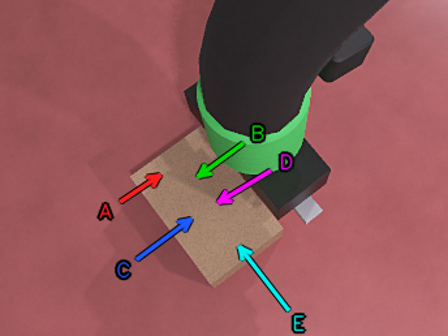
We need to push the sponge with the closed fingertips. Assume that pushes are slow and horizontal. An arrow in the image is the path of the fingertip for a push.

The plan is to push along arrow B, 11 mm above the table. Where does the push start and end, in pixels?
From (242, 144) to (199, 175)

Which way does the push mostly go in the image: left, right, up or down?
left

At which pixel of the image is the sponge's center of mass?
(207, 206)

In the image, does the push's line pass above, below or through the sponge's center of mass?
Above it

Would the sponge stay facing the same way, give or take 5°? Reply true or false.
false
